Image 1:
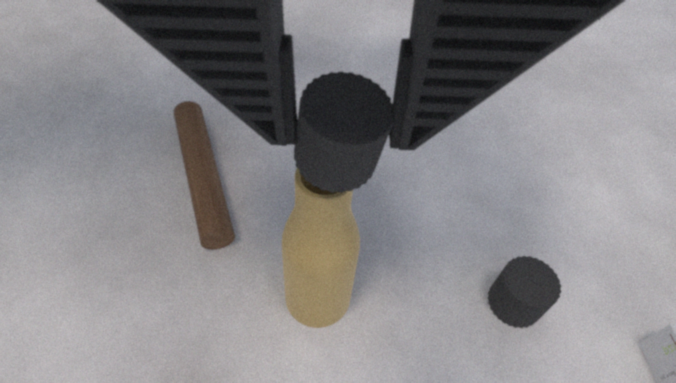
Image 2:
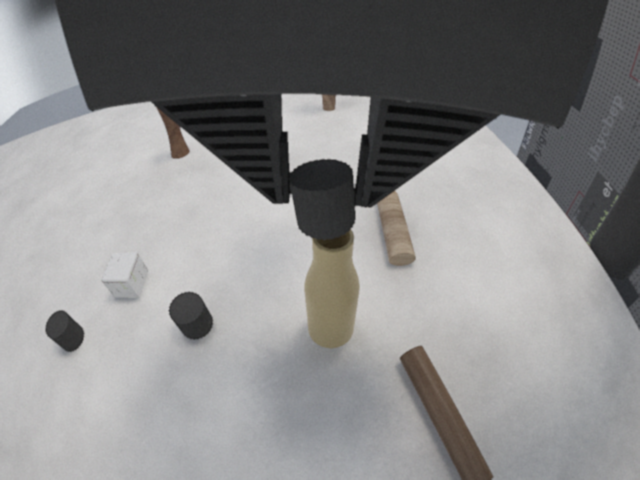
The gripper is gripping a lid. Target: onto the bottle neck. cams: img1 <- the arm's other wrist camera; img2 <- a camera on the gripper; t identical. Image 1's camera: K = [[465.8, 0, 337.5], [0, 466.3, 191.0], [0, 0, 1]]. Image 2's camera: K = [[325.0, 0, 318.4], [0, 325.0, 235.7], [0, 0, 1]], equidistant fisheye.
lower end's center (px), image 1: (335, 156)
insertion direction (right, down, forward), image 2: [0.02, 0.68, 0.73]
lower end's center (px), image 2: (326, 220)
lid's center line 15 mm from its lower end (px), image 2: (322, 184)
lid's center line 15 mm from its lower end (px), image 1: (344, 119)
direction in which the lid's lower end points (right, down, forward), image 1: [-0.15, 0.51, 0.84]
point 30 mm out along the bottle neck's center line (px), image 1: (329, 88)

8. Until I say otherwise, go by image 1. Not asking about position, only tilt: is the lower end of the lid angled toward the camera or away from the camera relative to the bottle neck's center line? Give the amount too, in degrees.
away, 6.2°

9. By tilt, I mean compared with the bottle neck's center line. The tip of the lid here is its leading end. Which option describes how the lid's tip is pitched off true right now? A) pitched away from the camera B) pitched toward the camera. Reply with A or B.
A
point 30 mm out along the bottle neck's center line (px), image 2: (333, 170)
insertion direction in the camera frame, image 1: [-0.06, 0.61, 0.79]
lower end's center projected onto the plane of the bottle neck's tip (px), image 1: (333, 176)
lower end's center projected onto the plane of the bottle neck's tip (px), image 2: (326, 235)
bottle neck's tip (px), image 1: (324, 175)
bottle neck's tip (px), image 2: (333, 235)

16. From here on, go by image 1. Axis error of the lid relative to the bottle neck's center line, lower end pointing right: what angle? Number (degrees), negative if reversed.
-5.5

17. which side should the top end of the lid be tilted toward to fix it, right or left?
left

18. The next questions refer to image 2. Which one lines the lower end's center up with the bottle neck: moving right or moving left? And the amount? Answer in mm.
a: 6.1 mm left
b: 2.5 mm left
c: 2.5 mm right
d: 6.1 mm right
c

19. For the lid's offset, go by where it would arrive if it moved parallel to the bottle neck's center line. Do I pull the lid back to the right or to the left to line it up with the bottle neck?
right
